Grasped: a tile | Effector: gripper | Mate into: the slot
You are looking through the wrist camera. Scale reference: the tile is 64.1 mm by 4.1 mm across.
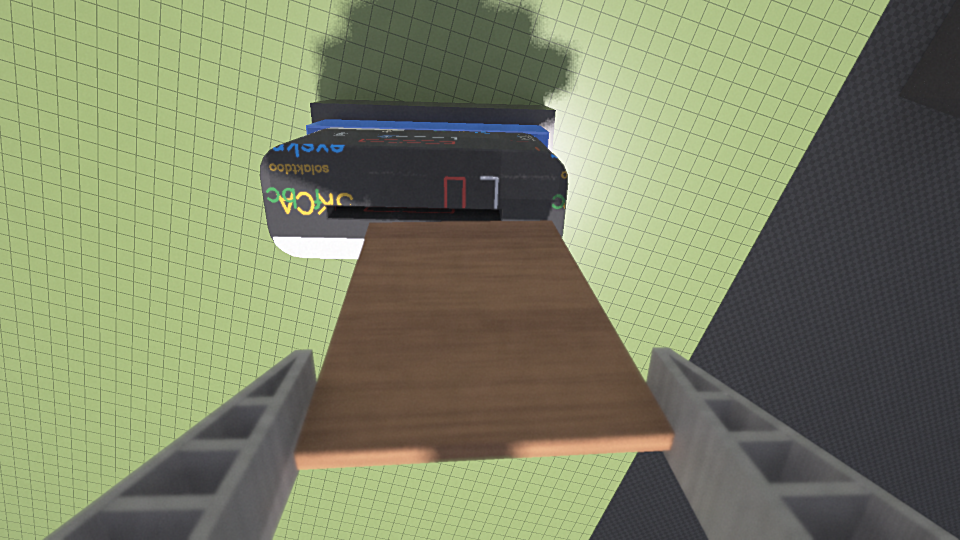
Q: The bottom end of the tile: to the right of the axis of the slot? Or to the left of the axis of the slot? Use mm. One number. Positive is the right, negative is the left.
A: 17.7
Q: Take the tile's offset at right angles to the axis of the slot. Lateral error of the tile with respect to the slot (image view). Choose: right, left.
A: Right
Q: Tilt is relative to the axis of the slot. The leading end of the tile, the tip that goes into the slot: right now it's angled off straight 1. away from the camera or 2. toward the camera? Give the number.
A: 2
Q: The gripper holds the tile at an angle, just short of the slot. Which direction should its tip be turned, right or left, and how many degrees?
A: Right, 5.2 degrees
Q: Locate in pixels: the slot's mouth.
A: [414, 214]
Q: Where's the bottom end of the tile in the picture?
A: [462, 226]
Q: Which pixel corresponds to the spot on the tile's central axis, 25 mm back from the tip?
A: [466, 258]
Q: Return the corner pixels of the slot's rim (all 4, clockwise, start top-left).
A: [326, 205], [502, 209], [501, 222], [327, 218]
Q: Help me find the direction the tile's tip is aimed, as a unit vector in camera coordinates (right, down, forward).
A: [-0.08, -0.47, 0.88]
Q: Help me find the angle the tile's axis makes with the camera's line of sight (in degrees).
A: 22.9
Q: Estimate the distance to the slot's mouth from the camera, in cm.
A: 17.6 cm
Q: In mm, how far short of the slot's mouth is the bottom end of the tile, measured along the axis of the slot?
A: 10.4 mm
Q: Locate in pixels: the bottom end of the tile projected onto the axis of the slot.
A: [411, 222]
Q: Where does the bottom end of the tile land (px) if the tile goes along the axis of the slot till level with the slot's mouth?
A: [462, 218]
